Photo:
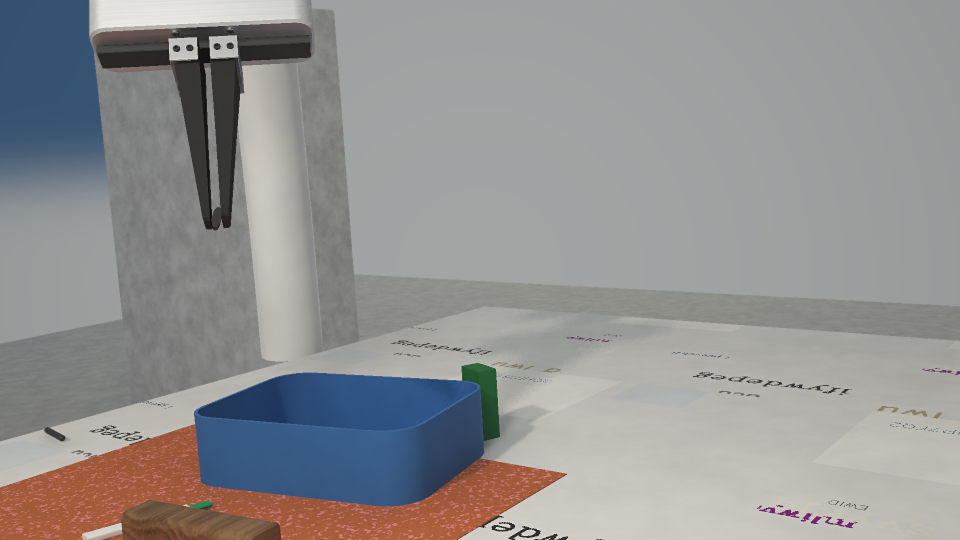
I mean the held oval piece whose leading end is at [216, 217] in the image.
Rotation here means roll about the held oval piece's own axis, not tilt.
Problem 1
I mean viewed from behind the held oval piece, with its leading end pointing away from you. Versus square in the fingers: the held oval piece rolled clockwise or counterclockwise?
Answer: Counterclockwise
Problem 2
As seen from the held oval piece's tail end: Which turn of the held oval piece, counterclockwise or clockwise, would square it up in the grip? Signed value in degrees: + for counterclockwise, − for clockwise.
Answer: -16
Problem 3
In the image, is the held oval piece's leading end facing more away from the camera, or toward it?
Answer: Toward
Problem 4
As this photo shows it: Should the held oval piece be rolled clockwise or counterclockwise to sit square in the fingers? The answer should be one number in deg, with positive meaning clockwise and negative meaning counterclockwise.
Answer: -16
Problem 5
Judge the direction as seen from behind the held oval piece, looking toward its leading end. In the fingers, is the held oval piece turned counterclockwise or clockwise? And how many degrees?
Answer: 16° counterclockwise
